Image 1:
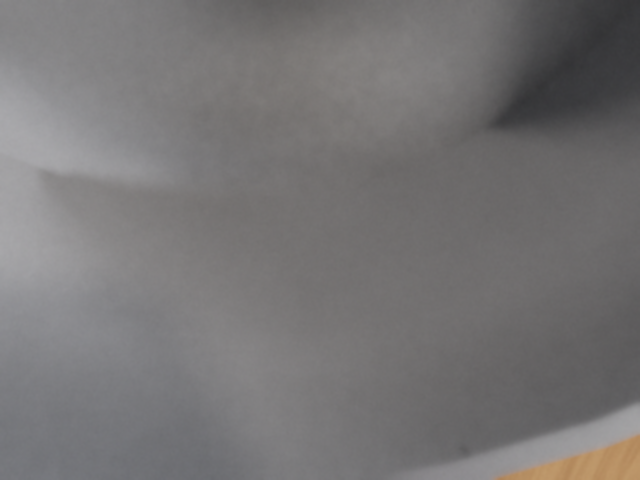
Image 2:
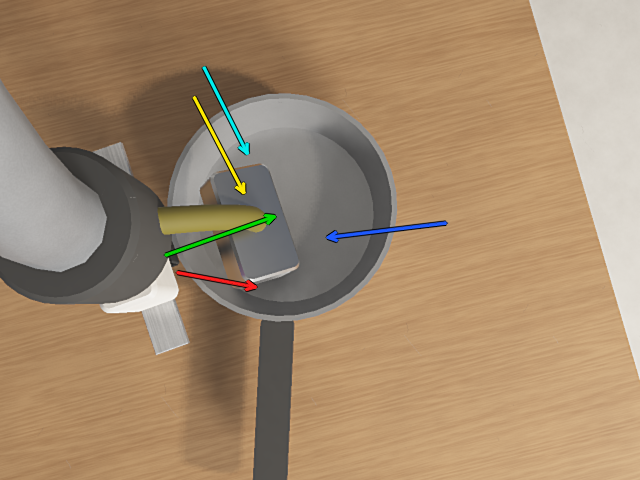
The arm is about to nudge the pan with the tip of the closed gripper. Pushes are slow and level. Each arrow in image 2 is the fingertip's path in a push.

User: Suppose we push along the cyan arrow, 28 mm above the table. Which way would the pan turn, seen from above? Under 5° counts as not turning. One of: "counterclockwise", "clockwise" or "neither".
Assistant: neither
